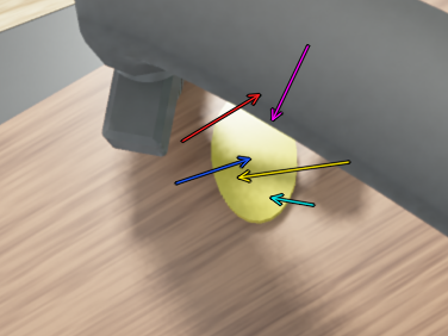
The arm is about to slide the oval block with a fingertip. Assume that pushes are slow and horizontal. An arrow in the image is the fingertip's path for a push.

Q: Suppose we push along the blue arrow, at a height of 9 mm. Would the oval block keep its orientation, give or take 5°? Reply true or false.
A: true
